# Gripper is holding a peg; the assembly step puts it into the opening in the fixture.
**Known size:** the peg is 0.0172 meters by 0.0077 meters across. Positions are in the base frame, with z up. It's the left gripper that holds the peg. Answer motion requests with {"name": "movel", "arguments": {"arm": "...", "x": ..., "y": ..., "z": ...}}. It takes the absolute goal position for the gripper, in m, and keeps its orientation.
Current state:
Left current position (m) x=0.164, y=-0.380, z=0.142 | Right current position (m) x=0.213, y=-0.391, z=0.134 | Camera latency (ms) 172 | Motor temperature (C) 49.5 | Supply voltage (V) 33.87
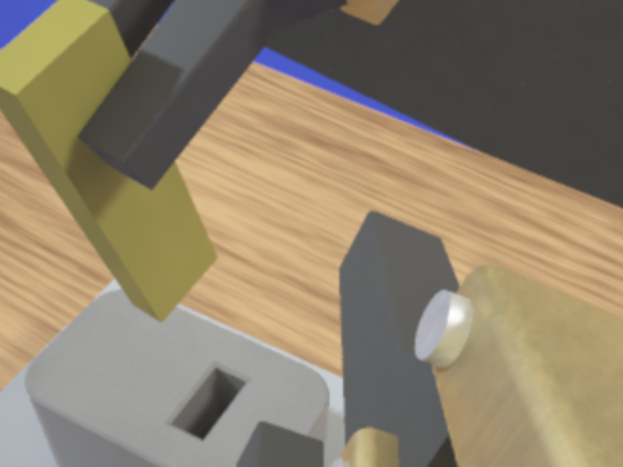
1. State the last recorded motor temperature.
49.5 C
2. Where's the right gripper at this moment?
x=0.213, y=-0.391, z=0.134
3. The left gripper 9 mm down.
{"name": "movel", "arguments": {"arm": "left", "x": 0.164, "y": -0.380, "z": 0.133}}
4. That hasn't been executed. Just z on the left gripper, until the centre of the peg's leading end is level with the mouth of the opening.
{"name": "movel", "arguments": {"arm": "left", "x": 0.164, "y": -0.380, "z": 0.105}}
